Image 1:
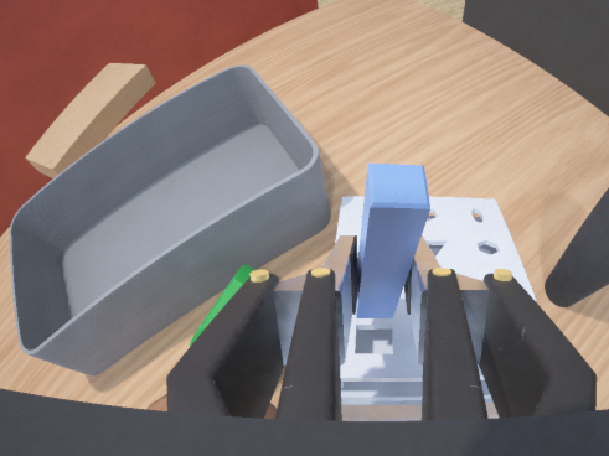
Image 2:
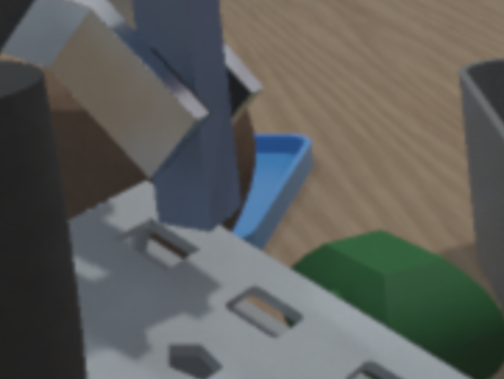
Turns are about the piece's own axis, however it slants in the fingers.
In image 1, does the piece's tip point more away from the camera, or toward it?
Away
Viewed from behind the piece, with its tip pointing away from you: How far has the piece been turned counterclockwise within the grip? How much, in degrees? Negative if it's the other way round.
2.6
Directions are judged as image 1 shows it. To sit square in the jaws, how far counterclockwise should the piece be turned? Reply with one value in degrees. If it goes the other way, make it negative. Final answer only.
-2.6
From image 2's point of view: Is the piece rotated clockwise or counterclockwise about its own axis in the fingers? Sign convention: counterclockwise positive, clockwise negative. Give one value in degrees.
2.6
